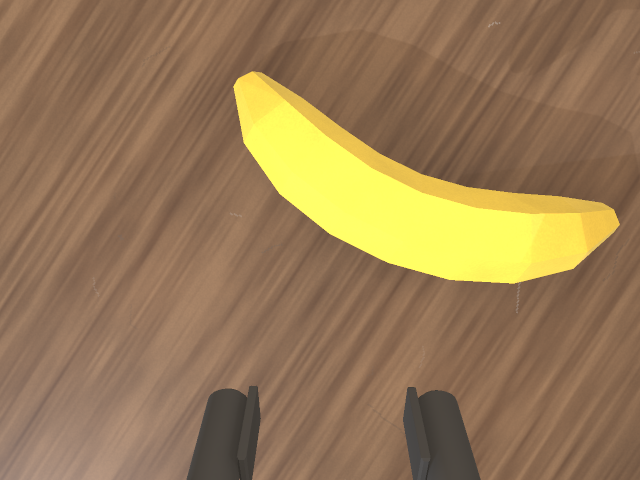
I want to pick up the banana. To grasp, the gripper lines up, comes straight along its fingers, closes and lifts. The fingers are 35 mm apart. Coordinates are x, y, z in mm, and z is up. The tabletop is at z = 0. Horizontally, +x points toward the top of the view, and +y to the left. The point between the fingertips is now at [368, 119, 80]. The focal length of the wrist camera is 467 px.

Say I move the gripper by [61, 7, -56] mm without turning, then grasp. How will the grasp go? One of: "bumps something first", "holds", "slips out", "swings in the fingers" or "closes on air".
bumps something first

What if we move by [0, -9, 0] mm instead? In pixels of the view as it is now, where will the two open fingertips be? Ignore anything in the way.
[297, 401] and [442, 402]

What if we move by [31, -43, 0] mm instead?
[439, 271] and [585, 272]

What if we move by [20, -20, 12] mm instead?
[344, 327] and [508, 329]

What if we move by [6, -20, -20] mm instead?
[341, 355] and [464, 356]

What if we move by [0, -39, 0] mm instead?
[421, 402] and [567, 403]

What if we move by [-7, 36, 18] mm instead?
[67, 467] and [240, 468]

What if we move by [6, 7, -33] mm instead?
[251, 344] and [363, 345]

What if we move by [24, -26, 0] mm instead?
[365, 300] and [511, 301]
